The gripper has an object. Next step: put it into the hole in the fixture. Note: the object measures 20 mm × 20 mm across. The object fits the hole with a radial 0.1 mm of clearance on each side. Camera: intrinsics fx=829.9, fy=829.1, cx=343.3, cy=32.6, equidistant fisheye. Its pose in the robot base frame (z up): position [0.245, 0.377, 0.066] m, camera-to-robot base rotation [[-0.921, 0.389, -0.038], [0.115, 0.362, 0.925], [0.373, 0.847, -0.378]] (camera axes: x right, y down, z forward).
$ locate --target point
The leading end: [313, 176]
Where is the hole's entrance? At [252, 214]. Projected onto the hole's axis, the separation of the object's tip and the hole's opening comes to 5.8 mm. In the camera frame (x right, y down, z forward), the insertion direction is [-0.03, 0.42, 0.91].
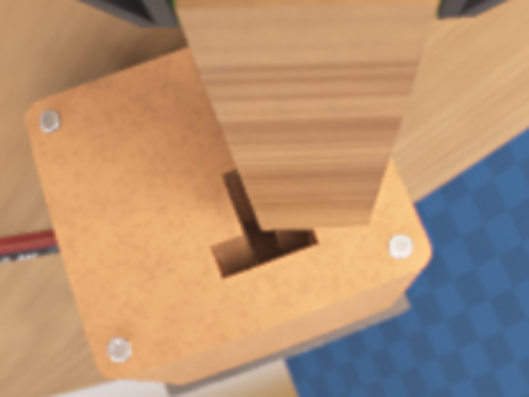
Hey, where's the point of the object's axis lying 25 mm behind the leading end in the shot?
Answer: [312, 141]
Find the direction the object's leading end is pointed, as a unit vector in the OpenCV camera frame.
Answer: [-0.03, 0.39, 0.92]
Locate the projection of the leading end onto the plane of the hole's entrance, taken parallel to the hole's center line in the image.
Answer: [313, 184]
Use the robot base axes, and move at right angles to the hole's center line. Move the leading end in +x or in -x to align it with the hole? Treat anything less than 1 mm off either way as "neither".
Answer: +x
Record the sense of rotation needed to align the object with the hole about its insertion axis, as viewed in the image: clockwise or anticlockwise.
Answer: anticlockwise
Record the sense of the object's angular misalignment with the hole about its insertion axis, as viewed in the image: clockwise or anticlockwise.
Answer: clockwise
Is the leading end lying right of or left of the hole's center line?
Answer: right
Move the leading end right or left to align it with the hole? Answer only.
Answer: left
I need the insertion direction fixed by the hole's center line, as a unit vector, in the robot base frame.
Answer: [0.15, 0.99, 0.00]
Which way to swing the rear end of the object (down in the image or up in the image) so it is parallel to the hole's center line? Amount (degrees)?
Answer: 1.4 deg up
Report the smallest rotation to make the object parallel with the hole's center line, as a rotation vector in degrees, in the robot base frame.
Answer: [1, 0, -1]
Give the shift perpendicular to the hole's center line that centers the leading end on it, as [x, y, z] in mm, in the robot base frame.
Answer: [13.2, -2.0, 1.6]
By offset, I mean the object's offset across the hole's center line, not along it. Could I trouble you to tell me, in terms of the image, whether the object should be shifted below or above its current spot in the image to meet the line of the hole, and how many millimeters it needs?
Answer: Below, 6.4 mm
